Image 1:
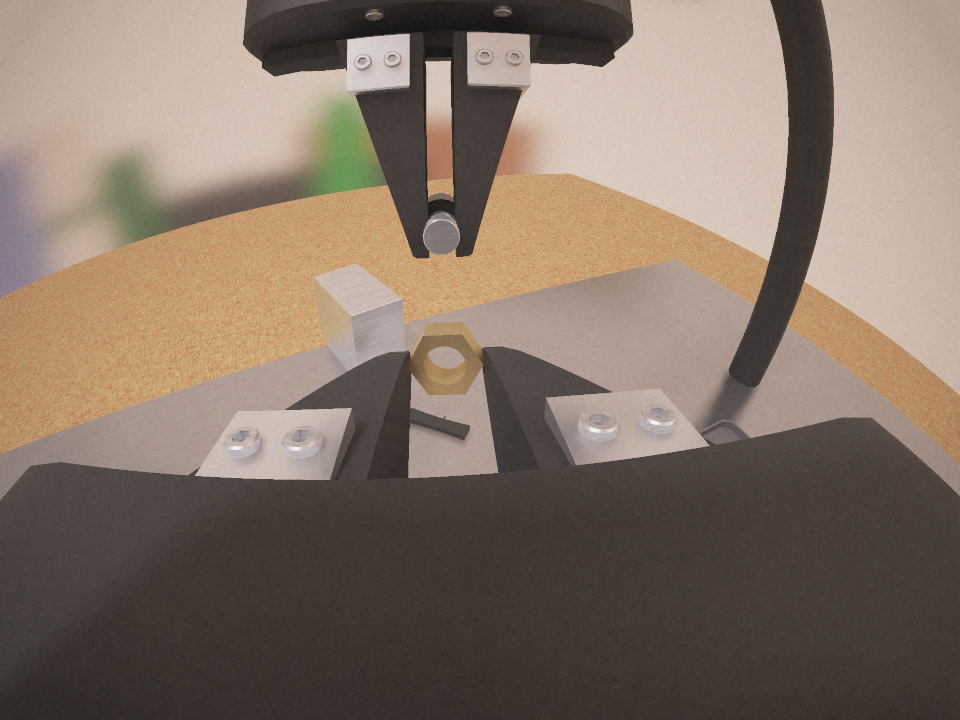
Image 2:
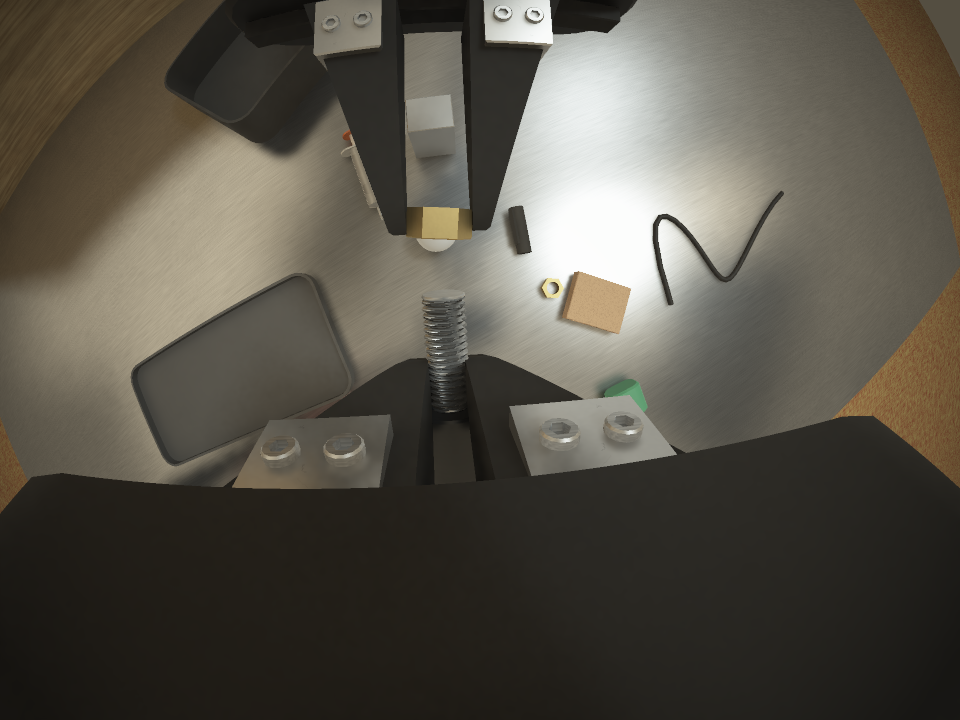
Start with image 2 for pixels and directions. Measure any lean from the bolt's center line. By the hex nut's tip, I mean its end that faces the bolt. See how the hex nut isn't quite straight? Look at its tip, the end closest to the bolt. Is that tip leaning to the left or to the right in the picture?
Left

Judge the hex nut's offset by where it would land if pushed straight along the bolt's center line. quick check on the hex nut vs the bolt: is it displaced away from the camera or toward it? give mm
away from the camera, 27.7 mm

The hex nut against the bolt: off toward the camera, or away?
away
